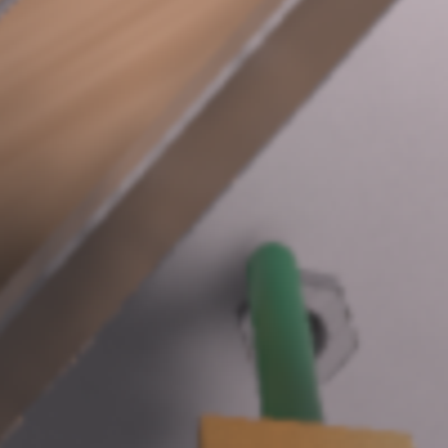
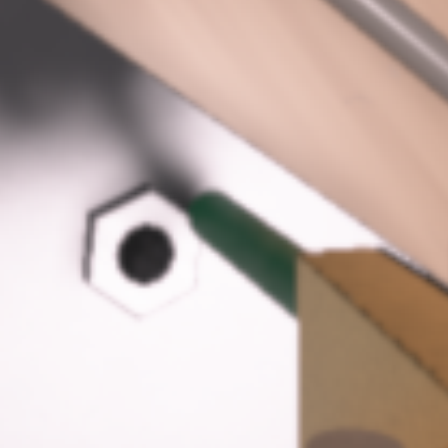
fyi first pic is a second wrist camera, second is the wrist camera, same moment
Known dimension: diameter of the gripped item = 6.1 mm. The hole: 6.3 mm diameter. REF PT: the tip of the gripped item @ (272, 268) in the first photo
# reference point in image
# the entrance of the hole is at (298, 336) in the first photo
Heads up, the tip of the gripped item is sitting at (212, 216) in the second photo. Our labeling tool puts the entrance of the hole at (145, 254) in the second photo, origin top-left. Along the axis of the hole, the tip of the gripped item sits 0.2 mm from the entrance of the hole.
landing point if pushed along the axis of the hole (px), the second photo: (212, 215)
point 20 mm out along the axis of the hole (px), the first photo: (310, 433)
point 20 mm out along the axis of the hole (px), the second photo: (195, 305)

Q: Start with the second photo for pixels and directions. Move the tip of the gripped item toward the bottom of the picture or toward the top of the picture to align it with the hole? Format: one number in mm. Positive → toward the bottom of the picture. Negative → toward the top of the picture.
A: 3.9
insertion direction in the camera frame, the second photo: [-0.23, 0.00, 0.97]
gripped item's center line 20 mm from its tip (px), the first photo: (283, 353)
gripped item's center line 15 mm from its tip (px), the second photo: (257, 250)
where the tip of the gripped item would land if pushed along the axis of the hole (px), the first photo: (272, 267)
